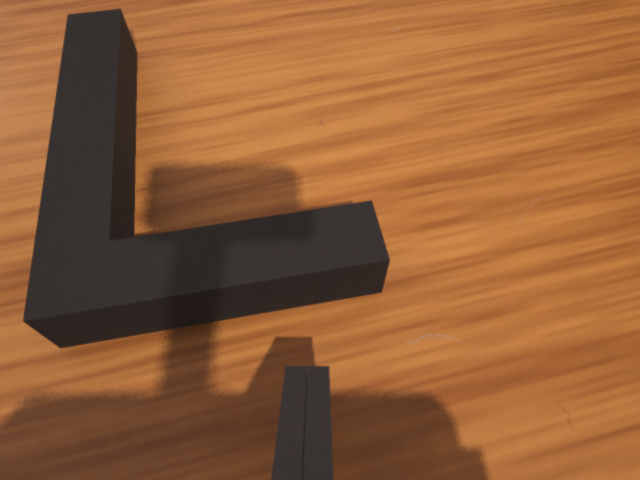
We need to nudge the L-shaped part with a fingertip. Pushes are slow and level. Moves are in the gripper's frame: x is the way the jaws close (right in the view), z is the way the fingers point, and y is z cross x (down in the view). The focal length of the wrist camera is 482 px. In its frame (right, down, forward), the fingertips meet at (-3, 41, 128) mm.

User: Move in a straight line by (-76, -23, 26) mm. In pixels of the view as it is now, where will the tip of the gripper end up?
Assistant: (58, 278)

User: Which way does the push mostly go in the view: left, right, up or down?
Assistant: left

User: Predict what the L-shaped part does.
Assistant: It slides, and turns clockwise by about 10° (seen from above).
